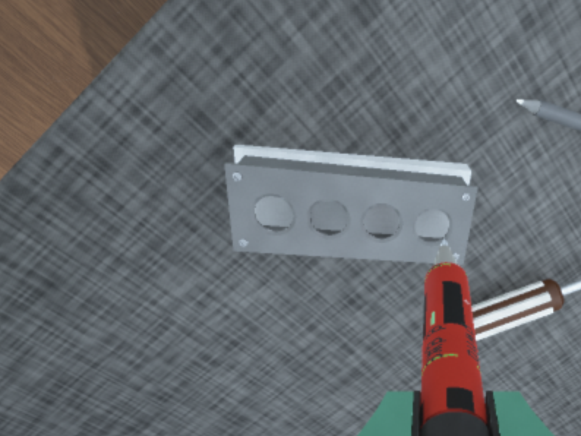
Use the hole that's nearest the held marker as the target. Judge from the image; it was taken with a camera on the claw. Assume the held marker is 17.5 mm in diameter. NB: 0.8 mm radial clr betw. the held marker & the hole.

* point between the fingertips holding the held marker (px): (452, 403)
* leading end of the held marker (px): (444, 241)
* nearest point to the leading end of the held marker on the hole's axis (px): (440, 250)
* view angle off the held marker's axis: 24°
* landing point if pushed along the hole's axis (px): (436, 219)
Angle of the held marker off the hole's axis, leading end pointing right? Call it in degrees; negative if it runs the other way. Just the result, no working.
7
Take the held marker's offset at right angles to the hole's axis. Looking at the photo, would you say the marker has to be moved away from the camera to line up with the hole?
Yes
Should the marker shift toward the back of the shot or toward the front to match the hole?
Toward the back
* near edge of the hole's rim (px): (427, 211)
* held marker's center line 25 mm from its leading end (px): (445, 264)
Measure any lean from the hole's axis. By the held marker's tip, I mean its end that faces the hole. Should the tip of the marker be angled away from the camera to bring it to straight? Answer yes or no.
no
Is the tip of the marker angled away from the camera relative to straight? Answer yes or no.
yes
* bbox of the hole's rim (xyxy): [415, 210, 450, 243]
